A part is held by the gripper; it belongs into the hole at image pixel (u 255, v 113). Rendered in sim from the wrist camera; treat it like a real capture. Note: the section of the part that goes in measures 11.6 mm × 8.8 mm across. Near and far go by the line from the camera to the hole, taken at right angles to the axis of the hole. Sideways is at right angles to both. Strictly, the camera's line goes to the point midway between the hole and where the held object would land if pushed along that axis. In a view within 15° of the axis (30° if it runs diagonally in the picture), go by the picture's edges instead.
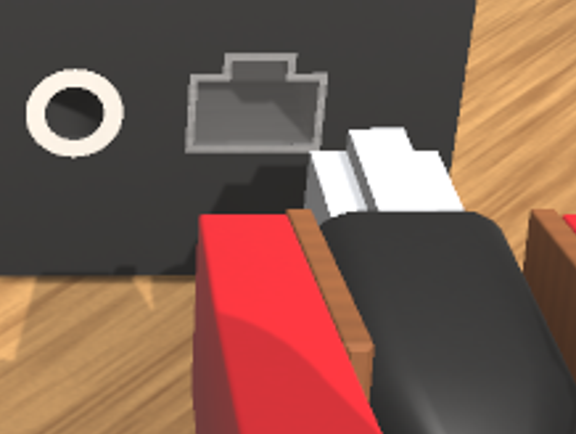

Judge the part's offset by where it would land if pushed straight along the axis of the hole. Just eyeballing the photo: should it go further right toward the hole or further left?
It should go further left.
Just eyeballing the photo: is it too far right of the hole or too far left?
It's too far right.
